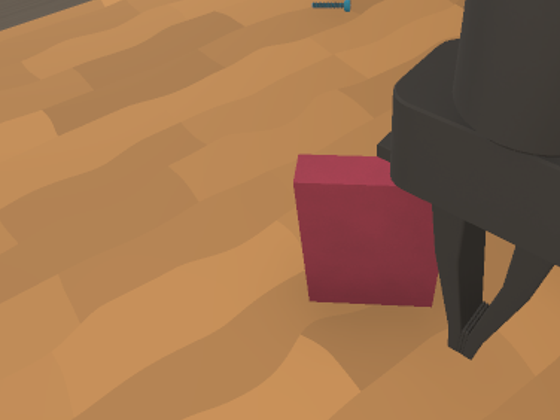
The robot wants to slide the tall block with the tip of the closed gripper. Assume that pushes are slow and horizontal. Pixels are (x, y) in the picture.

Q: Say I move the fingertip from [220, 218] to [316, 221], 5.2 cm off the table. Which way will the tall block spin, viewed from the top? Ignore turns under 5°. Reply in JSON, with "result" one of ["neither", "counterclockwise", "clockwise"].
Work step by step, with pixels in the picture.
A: In the picture, it goes mostly right.
The center of mass is at [372, 238]. Projected to the push's height, it's at [372, 223].
The push's line passes through the center of mass.
Pushing right, through the center of mass, slides it with almost no turn.
Answer: {"result": "neither"}
